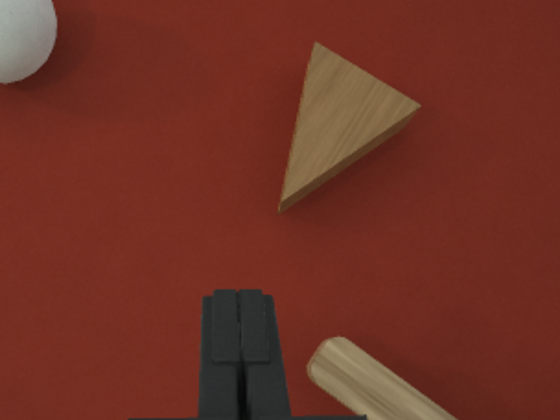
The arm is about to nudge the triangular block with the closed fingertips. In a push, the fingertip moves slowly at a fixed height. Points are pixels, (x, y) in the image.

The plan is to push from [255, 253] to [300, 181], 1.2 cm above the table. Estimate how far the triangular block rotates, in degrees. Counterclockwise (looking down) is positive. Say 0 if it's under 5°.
0
